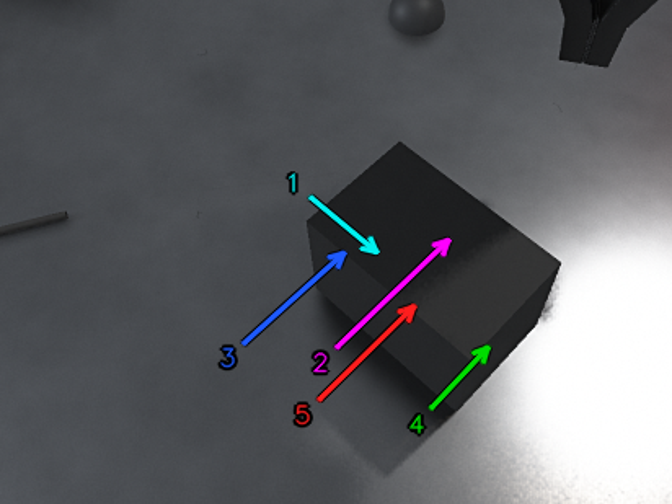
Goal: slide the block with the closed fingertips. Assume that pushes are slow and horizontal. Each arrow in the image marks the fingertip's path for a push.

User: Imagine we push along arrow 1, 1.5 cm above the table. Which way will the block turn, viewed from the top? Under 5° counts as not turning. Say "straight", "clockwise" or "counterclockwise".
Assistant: straight
